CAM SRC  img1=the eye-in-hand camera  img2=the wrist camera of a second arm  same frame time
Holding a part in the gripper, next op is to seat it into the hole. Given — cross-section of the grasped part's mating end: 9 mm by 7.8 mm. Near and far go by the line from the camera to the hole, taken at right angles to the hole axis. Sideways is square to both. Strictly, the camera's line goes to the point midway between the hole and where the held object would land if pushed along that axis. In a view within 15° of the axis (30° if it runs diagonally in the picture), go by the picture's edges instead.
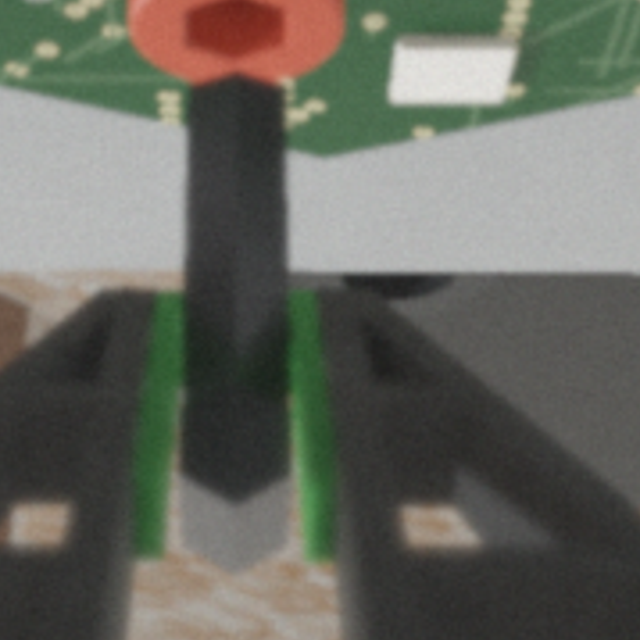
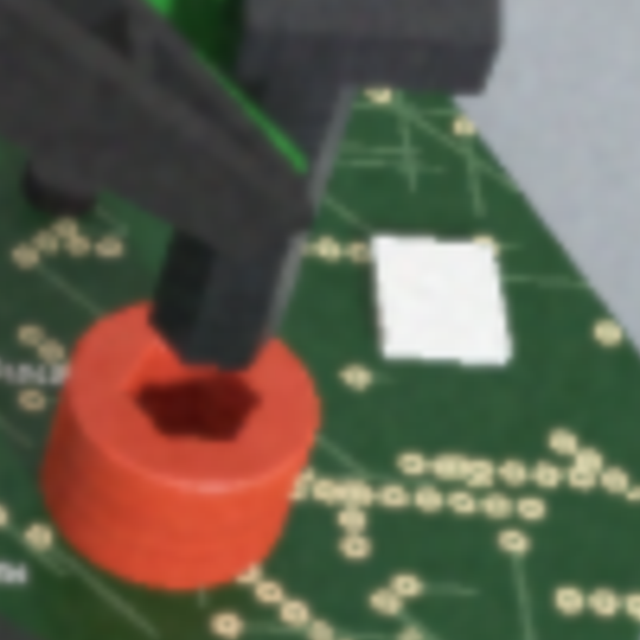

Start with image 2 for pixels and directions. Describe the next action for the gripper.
It's lined up and straight, so guide it straight in.
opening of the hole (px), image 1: (236, 30)
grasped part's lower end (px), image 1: (237, 96)
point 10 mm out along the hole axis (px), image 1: (236, 134)
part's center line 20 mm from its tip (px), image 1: (236, 326)
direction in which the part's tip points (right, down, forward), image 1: [0.00, -0.85, 0.53]
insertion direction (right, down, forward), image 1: [0.00, -0.85, 0.52]
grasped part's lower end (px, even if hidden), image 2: (210, 331)
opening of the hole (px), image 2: (192, 391)
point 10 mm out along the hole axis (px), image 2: (221, 299)
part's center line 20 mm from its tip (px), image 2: (271, 133)
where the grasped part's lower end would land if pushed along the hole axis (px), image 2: (191, 390)
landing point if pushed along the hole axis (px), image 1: (237, 29)
